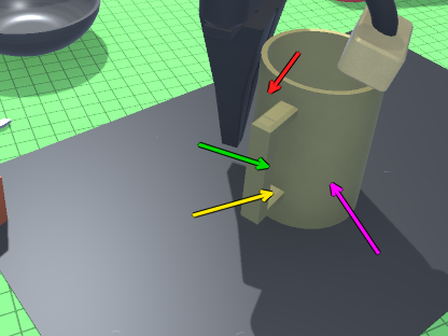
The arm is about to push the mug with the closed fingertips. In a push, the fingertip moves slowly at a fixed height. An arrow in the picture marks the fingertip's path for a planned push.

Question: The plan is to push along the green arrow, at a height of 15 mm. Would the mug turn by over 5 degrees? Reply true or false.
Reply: false
